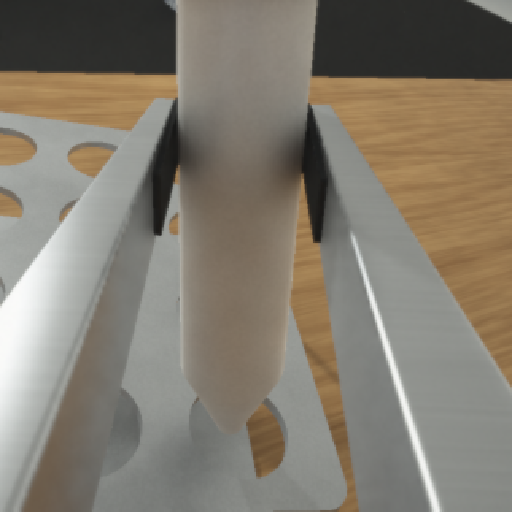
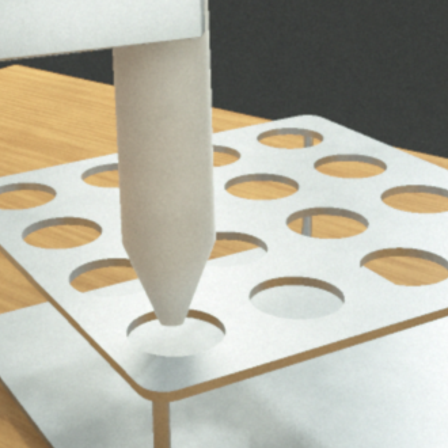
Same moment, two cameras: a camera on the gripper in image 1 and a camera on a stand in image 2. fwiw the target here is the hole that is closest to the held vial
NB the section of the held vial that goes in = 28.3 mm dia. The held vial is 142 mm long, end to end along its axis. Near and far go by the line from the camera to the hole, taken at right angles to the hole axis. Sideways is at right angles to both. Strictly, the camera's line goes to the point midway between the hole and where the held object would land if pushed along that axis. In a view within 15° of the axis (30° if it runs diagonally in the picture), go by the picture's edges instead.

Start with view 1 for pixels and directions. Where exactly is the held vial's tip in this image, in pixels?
(229, 424)
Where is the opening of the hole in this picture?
(239, 427)
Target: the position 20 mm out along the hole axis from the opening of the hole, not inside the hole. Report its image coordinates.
(258, 383)
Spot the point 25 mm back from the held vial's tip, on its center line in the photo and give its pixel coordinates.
(232, 360)
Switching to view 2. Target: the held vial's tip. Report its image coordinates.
(171, 323)
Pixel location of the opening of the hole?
(175, 331)
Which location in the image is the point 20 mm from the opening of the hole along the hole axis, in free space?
(174, 270)
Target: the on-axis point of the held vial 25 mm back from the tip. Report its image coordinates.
(168, 241)
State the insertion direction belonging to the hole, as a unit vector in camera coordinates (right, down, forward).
[0.05, 0.93, 0.36]
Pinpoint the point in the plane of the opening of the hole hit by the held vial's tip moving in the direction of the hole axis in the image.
(172, 326)
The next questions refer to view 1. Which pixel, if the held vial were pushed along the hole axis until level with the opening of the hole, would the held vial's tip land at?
(228, 426)
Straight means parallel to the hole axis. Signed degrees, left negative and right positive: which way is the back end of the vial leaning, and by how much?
-14°
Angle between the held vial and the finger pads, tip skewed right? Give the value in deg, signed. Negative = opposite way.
0
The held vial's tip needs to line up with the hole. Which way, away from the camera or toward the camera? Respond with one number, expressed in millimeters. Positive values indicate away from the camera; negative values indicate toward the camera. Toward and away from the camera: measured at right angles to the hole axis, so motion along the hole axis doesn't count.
1
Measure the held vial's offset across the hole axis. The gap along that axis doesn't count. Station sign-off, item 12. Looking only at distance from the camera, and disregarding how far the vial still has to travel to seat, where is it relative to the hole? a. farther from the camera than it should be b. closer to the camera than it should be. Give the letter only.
b
